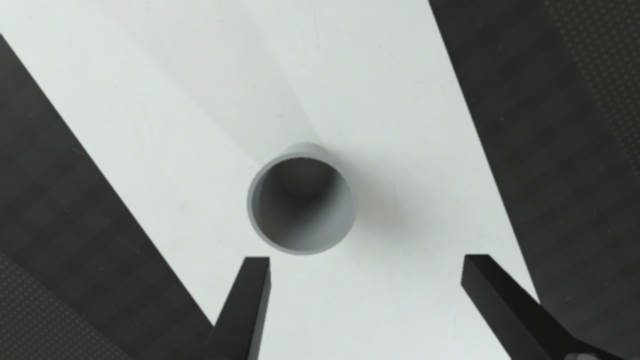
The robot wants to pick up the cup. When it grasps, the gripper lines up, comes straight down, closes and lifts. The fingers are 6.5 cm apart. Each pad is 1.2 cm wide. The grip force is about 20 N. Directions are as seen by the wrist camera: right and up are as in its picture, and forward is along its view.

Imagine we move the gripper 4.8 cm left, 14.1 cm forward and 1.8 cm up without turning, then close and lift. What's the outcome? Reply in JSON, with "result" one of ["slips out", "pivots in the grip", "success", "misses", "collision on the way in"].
{"result": "success"}

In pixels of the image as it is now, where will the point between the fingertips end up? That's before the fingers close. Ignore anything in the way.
[276, 197]

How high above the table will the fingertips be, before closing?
6.6 cm
